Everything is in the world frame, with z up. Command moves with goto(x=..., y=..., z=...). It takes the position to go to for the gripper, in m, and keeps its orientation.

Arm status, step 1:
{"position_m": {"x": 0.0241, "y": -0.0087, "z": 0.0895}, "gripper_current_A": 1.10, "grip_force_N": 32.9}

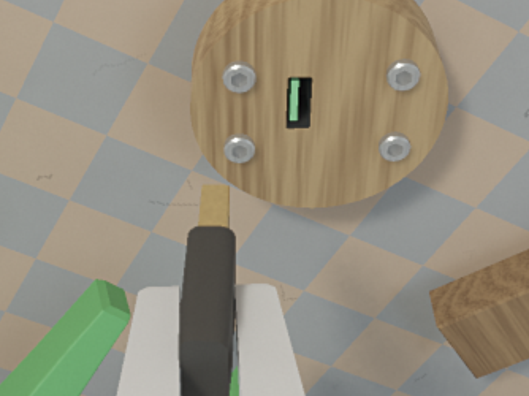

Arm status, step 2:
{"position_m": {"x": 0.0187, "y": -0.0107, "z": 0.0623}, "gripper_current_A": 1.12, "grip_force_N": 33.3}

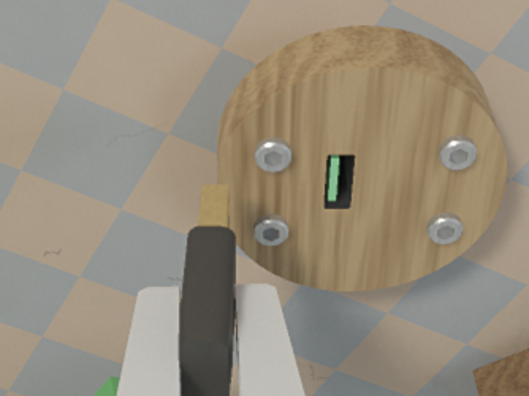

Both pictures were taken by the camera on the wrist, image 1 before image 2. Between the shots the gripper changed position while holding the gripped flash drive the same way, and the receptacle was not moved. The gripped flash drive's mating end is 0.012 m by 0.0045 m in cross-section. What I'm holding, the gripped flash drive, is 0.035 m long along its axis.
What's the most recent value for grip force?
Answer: 33.3 N

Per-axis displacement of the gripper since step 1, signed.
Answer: {"x": -0.0054, "y": -0.0020, "z": -0.0272}
